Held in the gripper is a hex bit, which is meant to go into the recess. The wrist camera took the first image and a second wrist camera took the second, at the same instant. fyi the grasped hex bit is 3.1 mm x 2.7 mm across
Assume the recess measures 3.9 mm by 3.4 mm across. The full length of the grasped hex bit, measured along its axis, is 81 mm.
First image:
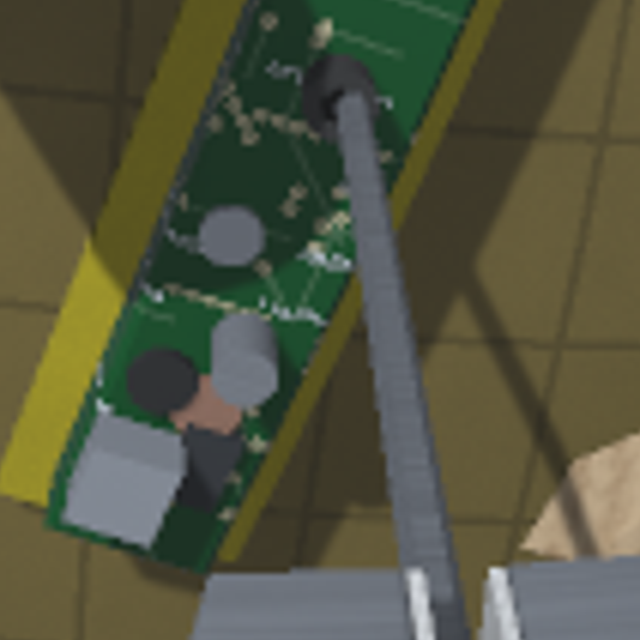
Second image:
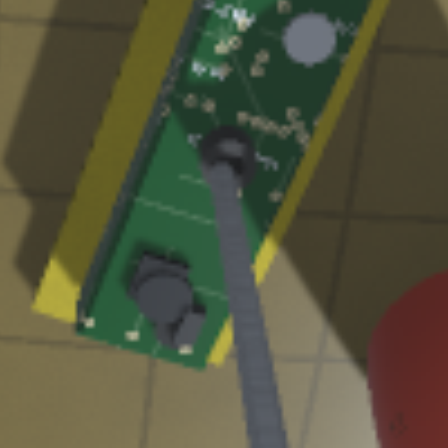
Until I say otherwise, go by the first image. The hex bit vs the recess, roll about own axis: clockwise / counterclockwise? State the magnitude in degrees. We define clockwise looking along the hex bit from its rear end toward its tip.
Can't tell exactly from this view: somewhere between 11 degrees clockwise and 35 degrees counterclockwise. A closer look or another angle would help.
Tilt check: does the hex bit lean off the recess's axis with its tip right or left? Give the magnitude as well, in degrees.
right, 1 degree
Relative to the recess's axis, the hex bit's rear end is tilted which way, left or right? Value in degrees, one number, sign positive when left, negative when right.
+1
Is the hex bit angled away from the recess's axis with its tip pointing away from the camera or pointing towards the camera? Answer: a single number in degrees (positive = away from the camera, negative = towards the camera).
-2
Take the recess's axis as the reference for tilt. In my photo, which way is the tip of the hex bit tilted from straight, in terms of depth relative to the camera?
Toward the camera
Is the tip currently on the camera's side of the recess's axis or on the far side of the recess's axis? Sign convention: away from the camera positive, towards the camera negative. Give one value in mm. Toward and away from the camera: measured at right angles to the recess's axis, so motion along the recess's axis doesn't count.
-0.2
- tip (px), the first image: (352, 106)
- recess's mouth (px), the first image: (341, 107)
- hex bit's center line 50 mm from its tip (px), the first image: (409, 442)
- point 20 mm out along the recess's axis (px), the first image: (361, 200)
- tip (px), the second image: (221, 173)
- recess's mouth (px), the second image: (228, 167)
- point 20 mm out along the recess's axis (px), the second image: (240, 248)
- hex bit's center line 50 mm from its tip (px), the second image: (264, 418)
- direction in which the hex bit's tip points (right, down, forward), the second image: [0.00, -0.24, 0.97]
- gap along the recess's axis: 0.9 mm
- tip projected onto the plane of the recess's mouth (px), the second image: (221, 170)
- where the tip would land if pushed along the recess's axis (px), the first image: (351, 103)
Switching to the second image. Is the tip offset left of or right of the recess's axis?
left
